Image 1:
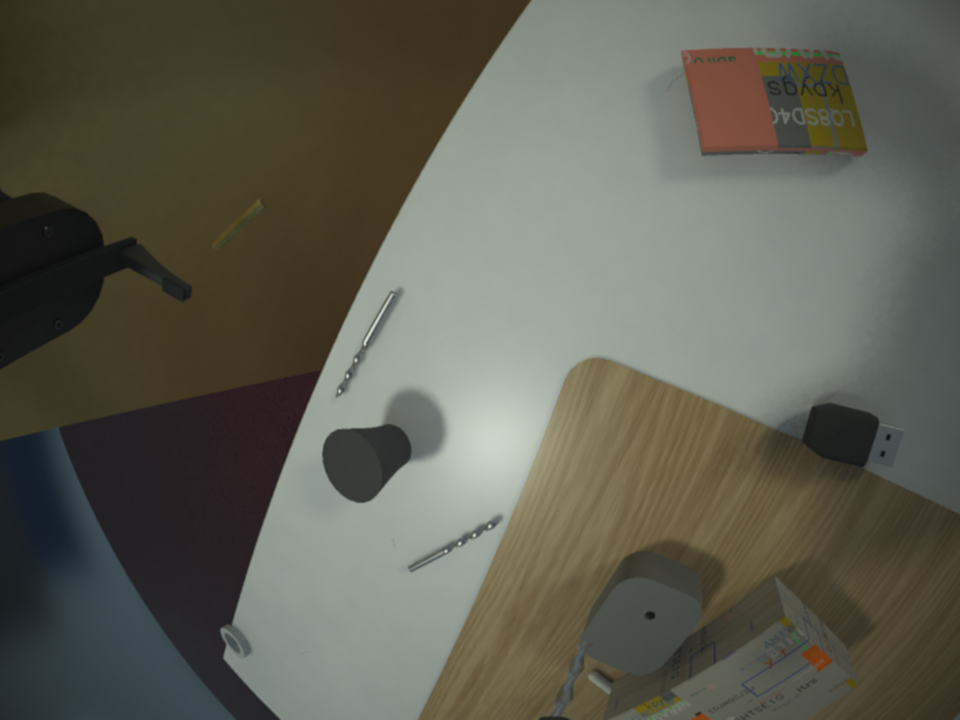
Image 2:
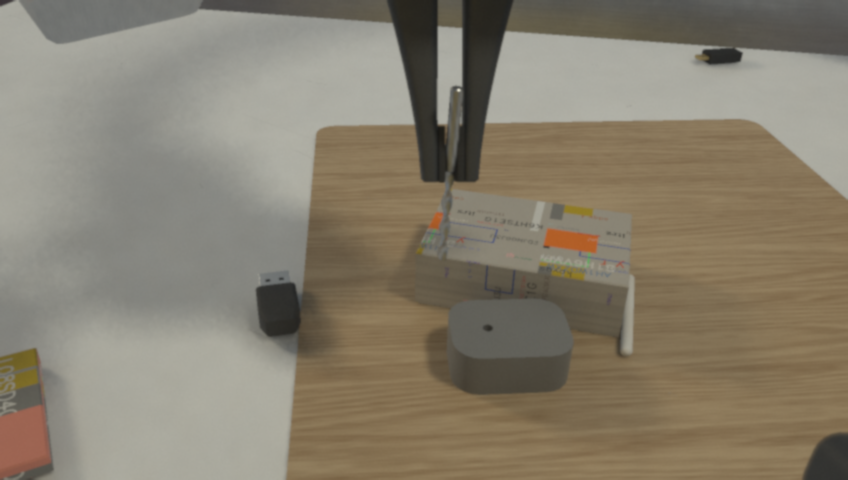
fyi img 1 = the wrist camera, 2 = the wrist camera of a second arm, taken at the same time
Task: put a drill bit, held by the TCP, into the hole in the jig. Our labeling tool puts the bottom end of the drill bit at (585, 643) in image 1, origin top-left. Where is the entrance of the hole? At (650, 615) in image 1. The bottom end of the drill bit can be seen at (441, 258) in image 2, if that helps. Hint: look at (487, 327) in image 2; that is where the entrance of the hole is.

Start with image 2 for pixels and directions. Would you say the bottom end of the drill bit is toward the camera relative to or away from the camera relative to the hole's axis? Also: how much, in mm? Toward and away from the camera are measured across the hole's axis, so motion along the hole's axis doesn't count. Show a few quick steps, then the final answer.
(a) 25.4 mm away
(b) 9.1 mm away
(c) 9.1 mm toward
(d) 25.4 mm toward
Image 2: leading end at (441, 258), hole at (487, 327)
Image 1: leading end at (585, 643), hole at (650, 615)
Let g be the gap along the axis, d the offset away from image 2's camera, and s the offset to the right in image 2
s ≈ -15.8 mm
In image 2 it looks 18.5 mm out along the axis: 0.78 g + 0.63 d + 0.02 s = 18.5
In image 1 it looks -12.8 mm across the axis (right is positive): 0.84 d - 0.54 s = -12.8
Solving: g = 44.6 mm, d = -25.4 mm
Answer: d

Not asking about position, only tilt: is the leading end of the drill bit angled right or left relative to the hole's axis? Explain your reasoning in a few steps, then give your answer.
Leading end at (441, 258)
50 mm back along its center line: (456, 92)
If it were straight, that would be at (448, 92)
The difference has a component of 8.2 px right
At about 3.99 px/mm, that's 8.2 / 3.99 = 2.1 mm
Its rear end leans asin(2.1 / 50) = 2° that way, so its leading end points left
Answer: Left

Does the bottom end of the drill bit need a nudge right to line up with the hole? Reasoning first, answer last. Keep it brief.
Leading end at (441, 258), hole at (487, 327)
Gap along the axis ≈ 44.6 mm
Pushed straight in, it lands at (437, 374)
Its miss has a component of 47.6 px left
Scale that way ≈ 3.01 px/mm
Offset = 47.6 / 3.01 = 15.8 mm
Answer: Yes

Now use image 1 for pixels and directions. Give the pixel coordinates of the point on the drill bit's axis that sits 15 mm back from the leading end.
(565, 694)

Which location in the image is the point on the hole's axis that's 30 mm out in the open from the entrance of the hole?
(638, 681)

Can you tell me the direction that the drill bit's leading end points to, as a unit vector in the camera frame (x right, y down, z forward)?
[0.42, -0.16, 0.89]

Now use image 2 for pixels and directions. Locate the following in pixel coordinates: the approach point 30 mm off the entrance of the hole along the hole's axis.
(494, 255)

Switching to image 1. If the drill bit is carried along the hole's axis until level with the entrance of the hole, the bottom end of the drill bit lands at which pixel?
(616, 544)

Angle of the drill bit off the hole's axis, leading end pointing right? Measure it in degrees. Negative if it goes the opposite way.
1
